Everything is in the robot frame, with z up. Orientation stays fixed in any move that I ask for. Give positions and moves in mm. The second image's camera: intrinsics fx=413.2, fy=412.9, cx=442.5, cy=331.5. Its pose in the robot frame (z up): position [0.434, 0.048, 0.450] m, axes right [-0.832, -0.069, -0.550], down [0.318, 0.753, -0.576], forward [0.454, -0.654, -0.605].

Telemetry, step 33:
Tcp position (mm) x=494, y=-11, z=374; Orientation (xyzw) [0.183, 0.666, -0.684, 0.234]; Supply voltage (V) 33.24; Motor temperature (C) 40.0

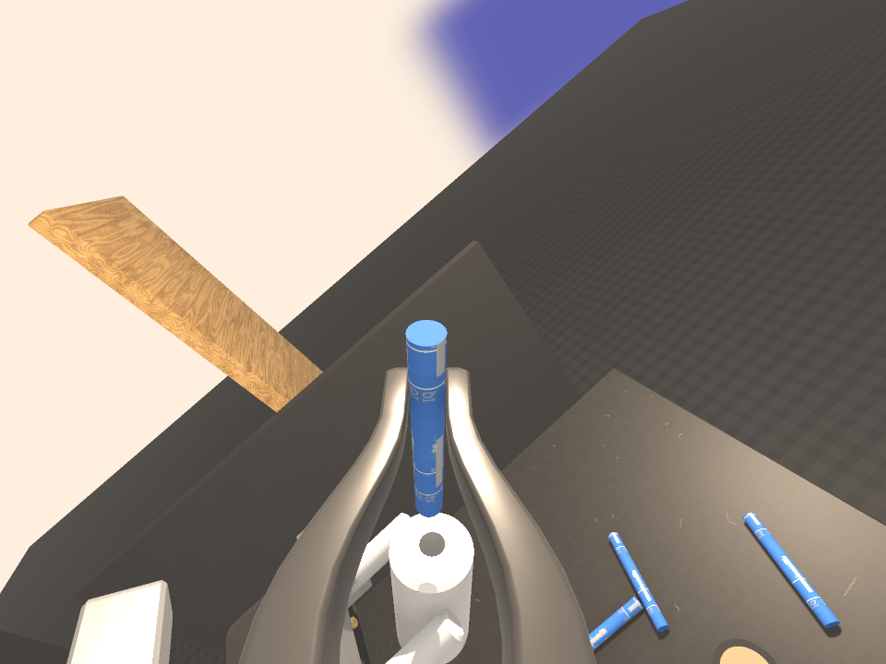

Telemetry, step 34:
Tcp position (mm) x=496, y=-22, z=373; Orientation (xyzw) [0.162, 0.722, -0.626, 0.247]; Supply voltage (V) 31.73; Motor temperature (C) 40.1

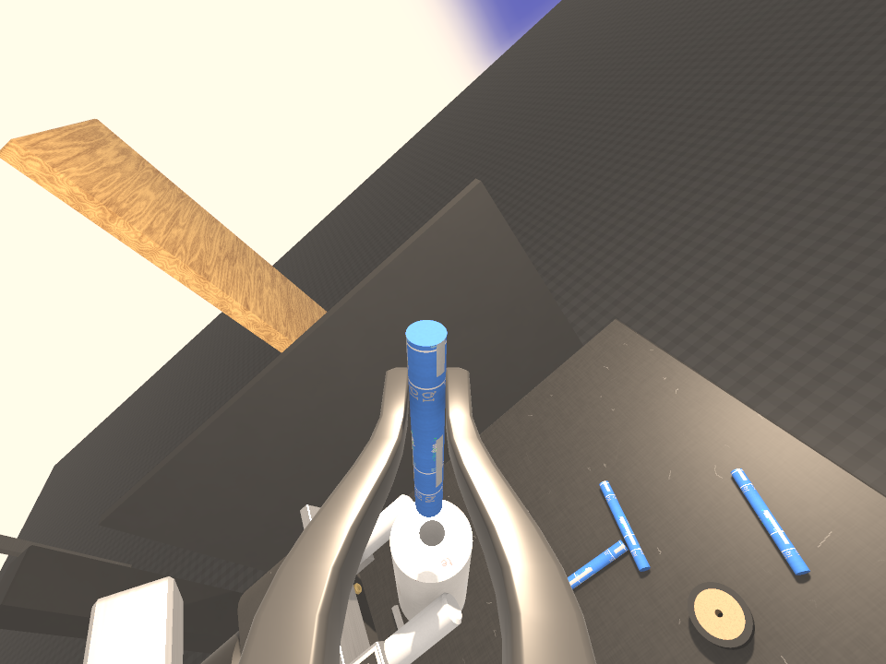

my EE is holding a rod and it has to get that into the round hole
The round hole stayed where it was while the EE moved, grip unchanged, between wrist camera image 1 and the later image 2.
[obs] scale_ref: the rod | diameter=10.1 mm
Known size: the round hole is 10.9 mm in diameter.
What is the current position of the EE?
x=496, y=-22, z=373
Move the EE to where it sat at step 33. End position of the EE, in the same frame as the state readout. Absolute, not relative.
x=494, y=-11, z=374
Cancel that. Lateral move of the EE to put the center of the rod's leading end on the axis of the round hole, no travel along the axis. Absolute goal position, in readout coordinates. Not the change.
x=495, y=-24, z=372
